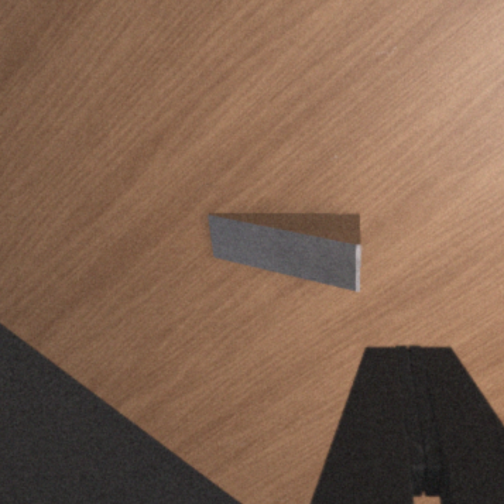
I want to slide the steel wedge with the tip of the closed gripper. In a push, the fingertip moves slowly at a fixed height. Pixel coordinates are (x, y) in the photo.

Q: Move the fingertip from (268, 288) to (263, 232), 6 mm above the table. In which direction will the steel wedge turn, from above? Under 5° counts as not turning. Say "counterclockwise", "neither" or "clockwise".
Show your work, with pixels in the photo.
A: In the photo, it goes mostly up.
The center of mass is at (305, 245). Projected to the push's height, it's at (306, 239).
The push's line passes left of the center of mass.
Pushing up, left of the center of mass, turns it clockwise.
Answer: clockwise
